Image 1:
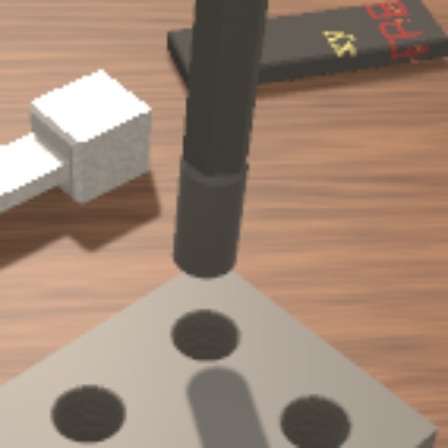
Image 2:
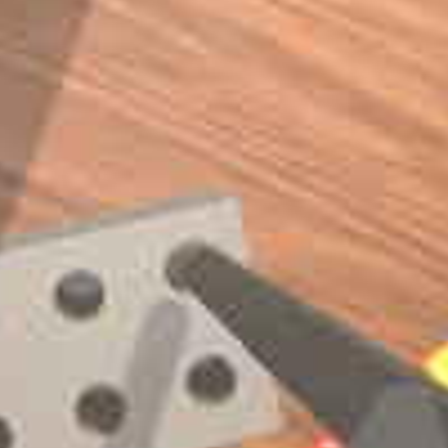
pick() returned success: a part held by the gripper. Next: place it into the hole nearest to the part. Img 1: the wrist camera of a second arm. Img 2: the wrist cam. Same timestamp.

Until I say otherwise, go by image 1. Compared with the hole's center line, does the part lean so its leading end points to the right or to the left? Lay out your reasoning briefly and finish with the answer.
Leading end at [203, 263]
30 mm back along its center line: [229, 27]
If it were straight, that would be at [217, 31]
The difference has a component of 11.8 px to the right
At about 10.78 px/mm, that's 11.8 / 10.78 = 1.1 mm
Its rear end leans asin(1.1 / 30) = 2° that way, so its leading end points to the left
=> left

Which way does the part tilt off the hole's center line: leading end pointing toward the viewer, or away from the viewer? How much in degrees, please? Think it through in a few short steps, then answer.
Leading end at [203, 263]
30 mm back along its center line: [229, 27]
If it were straight, that would be at [217, 31]
The difference has a component of 5.4 px away from the viewer
At about 6.24 px/mm, that's 5.4 / 6.24 = 0.9 mm
Its rear end leans asin(0.9 / 30) = 2° that way, so its leading end points toward the viewer
=> toward, 2°

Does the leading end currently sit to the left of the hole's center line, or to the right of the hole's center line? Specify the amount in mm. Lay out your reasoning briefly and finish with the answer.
Leading end at [203, 263], hole at [206, 335]
Gap along the axis ≈ 9.7 mm
Pushed straight in, it lands at [200, 323]
Its miss has a component of 6.4 px to the left
Scale that way ≈ 8.68 px/mm
Offset = 6.4 / 8.68 = 0.7 mm
=> left, 0.7 mm

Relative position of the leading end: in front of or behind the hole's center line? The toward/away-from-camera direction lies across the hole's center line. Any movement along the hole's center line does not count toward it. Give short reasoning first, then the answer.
Leading end at [203, 263], hole at [206, 335]
Gap along the axis ≈ 9.7 mm
Pushed straight in, it lands at [200, 323]
Its miss has a component of 11.2 px away from the viewer
Scale that way ≈ 6.35 px/mm
Offset = 11.2 / 6.35 = 1.8 mm
=> behind
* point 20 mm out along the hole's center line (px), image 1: [214, 204]
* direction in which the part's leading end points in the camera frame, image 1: [-0.14, 0.67, 0.73]
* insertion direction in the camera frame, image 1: [-0.10, 0.65, 0.75]
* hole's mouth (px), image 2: [188, 269]
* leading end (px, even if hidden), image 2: [195, 263]
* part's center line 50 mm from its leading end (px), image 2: [246, 302]
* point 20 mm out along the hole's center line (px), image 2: [197, 283]
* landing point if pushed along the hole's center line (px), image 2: [191, 257]

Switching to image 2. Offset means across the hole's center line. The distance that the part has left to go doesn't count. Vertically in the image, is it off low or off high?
High
